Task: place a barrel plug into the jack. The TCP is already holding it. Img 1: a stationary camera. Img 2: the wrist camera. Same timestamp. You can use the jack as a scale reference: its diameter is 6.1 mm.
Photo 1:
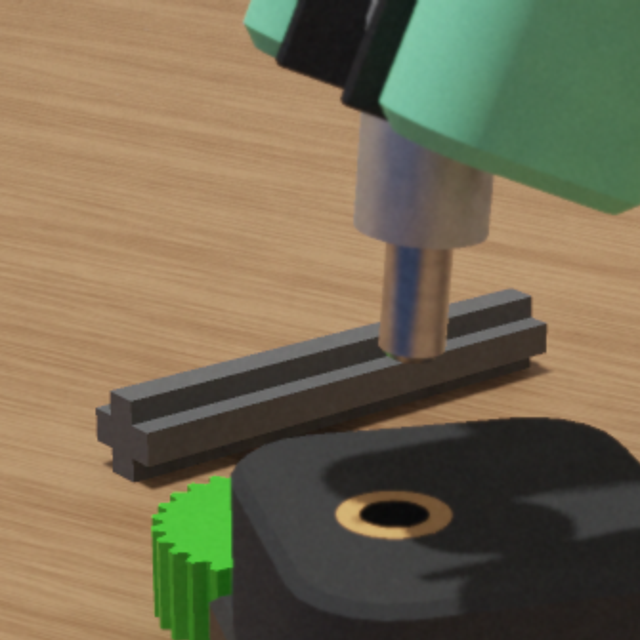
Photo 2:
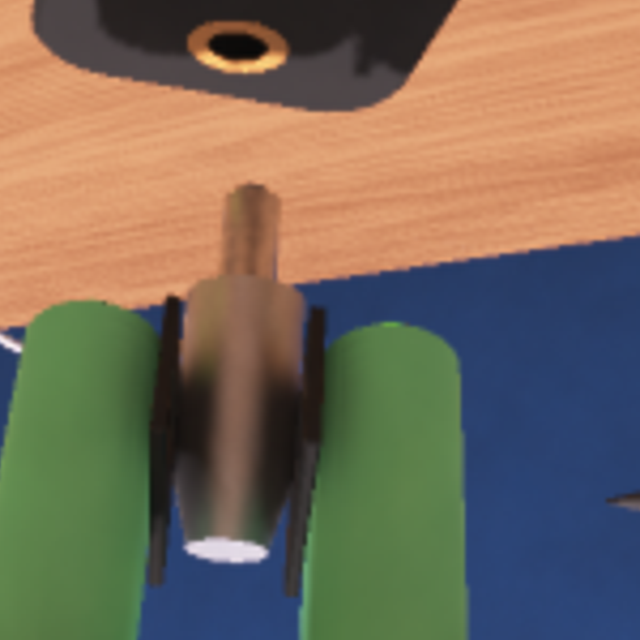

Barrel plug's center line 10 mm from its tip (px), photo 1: (420, 240)
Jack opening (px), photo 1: (394, 514)
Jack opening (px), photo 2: (237, 46)
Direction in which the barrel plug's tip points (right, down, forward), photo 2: [0.09, -0.94, 0.33]
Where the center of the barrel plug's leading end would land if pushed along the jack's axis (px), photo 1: (408, 526)
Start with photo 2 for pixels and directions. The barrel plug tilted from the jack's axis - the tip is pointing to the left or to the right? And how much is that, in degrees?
1° left
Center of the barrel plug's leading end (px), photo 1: (411, 355)
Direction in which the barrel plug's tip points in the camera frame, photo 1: [-0.12, 0.91, 0.39]
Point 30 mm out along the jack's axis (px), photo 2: (208, 334)
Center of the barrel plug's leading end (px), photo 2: (253, 193)
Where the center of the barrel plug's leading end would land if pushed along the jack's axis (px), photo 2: (266, 49)
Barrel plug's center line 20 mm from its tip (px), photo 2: (238, 392)
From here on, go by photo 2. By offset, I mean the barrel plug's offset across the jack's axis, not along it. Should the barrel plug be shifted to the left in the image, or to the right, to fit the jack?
It should be shifted to the left.
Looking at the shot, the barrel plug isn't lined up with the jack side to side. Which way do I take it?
Left
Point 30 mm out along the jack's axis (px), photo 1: (398, 178)
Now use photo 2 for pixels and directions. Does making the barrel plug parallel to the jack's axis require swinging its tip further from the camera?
No
